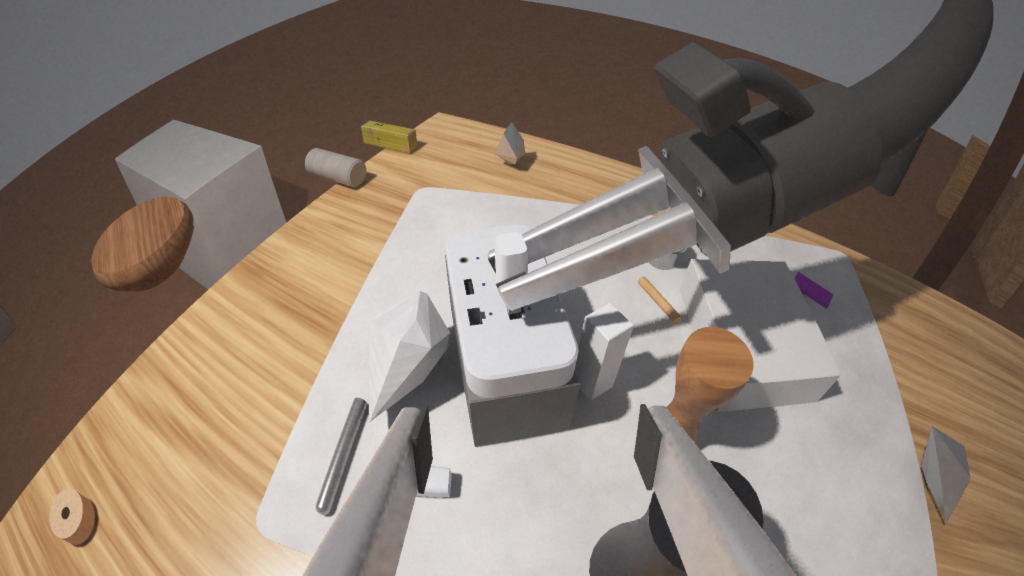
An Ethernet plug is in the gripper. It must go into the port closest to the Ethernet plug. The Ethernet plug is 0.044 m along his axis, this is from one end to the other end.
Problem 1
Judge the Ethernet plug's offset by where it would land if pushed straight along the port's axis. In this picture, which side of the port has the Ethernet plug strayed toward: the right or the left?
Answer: It has strayed toward the left.
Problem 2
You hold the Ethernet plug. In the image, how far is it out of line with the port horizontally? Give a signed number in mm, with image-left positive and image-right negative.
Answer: +1.0 mm
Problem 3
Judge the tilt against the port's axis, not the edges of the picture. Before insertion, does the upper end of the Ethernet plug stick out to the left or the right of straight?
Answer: left
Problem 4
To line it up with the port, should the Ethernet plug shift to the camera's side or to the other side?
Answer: the camera's side
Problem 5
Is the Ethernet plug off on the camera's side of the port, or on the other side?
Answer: the other side
